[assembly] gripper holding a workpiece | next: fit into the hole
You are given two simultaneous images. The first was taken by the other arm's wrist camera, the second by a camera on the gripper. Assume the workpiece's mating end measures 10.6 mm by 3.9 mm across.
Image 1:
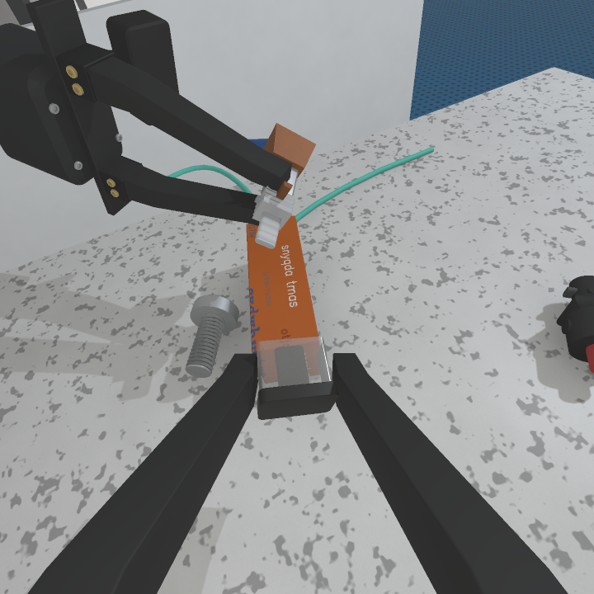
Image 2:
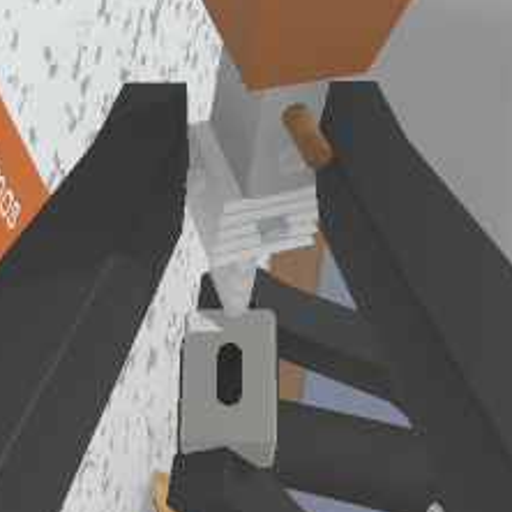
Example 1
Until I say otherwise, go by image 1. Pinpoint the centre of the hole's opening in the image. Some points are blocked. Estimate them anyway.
(288,348)
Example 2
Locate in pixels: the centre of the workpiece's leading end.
(264,244)
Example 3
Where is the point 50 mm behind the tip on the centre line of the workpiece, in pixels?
(282,172)
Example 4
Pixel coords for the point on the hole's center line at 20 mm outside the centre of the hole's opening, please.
(282,307)
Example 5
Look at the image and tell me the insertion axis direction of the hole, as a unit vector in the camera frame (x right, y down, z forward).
[0.14, 0.83, -0.55]
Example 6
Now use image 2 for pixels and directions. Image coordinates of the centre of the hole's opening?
(229,373)
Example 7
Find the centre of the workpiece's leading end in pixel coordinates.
(227,288)
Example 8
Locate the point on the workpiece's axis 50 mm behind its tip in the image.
(277,43)
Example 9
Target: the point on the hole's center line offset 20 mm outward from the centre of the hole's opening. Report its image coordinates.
(230,341)
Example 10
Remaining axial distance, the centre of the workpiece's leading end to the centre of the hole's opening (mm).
57 mm
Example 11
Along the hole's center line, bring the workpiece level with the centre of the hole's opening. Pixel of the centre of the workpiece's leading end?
(226,394)
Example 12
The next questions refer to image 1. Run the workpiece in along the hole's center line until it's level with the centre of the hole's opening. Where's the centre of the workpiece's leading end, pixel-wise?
(279,350)
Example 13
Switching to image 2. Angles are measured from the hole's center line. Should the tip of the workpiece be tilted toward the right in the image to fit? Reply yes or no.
yes
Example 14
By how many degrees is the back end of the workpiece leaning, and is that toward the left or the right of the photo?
7°, toward the right.
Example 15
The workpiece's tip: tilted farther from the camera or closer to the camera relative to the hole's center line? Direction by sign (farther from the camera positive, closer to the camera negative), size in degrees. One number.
-17
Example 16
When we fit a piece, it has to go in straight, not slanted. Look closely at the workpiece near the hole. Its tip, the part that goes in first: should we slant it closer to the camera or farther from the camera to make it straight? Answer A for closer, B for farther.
B
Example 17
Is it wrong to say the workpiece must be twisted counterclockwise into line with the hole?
Yes
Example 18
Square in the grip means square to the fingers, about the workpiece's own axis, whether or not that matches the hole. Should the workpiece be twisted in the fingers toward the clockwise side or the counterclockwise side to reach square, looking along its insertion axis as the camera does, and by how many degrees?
the clockwise side, 21 degrees
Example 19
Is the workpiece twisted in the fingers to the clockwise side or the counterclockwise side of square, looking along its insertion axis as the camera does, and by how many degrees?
the counterclockwise side, 21 degrees
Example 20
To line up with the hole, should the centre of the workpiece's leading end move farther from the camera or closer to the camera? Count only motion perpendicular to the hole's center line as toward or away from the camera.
Farther
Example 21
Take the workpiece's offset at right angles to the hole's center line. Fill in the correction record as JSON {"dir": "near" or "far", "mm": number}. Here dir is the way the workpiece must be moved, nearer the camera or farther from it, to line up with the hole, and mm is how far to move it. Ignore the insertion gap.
{"dir": "far", "mm": 4}
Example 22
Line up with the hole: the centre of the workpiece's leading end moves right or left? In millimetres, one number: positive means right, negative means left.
1
